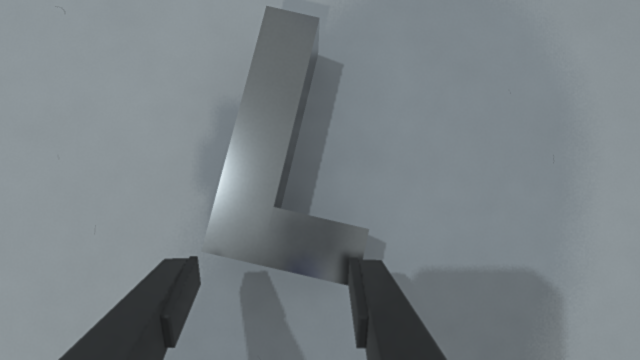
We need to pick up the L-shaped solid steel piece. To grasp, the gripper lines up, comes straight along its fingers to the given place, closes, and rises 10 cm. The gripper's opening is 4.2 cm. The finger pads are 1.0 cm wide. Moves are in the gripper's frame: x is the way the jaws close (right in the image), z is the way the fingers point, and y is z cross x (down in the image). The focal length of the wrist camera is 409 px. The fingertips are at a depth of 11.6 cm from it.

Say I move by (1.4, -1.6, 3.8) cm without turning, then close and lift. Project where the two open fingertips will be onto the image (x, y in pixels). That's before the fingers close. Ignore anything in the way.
(263, 169) and (382, 170)

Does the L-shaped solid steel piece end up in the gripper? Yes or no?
No
